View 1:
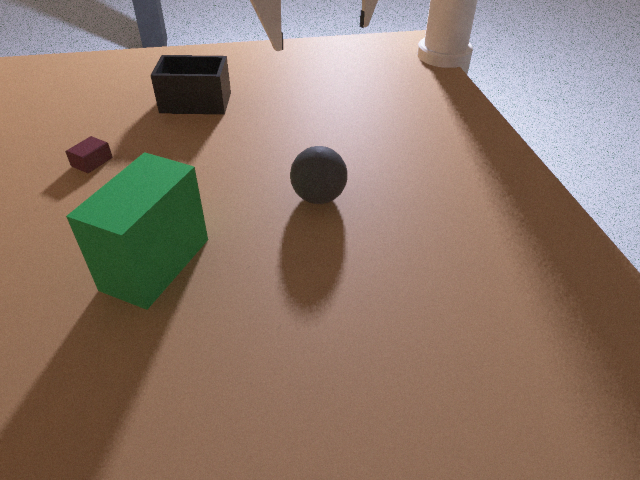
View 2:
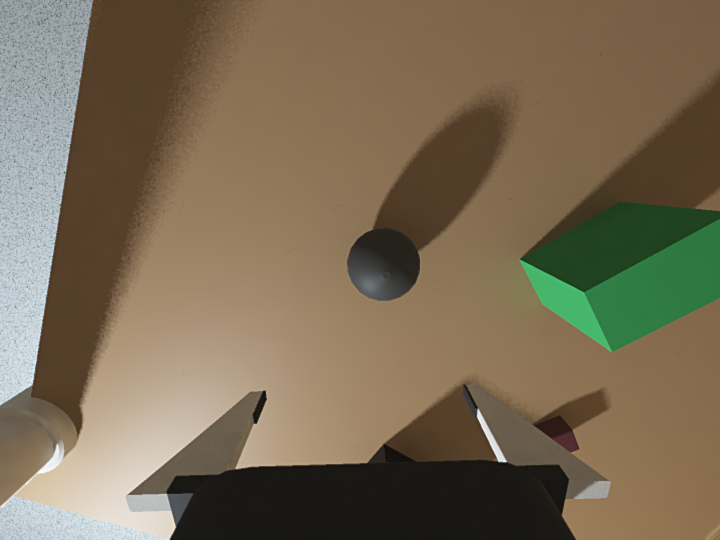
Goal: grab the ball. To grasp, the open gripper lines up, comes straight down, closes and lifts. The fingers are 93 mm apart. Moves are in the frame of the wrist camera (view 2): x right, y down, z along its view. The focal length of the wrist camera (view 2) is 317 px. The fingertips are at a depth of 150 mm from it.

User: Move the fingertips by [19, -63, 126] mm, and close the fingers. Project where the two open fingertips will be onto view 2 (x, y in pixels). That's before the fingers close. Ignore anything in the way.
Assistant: [331, 265] and [437, 262]

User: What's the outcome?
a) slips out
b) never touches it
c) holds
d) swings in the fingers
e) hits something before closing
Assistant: c
